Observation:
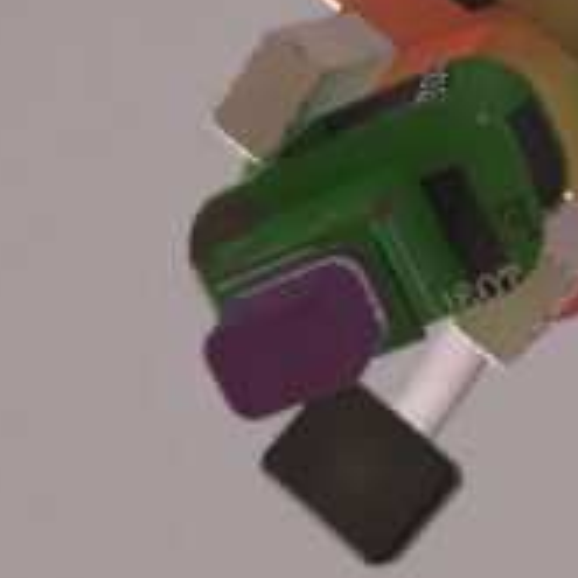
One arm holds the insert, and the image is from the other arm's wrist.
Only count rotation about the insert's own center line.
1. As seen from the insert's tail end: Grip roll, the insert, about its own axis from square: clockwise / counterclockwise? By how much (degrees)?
counterclockwise, 30°
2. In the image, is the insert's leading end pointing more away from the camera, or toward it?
toward
